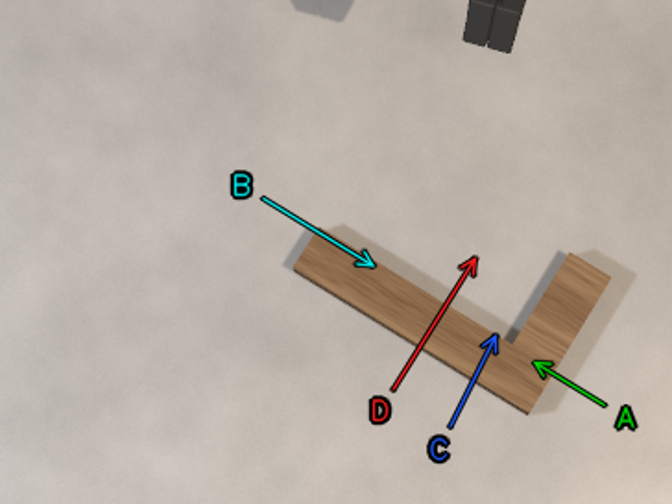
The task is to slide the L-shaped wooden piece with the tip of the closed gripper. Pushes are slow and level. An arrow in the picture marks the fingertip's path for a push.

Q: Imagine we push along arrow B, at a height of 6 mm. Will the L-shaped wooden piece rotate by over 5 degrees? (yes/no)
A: no

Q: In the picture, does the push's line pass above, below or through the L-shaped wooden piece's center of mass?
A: Through it

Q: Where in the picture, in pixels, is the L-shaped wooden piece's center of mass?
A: (462, 318)

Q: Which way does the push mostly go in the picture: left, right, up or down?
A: right

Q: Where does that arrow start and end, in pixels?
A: From (263, 198) to (372, 265)
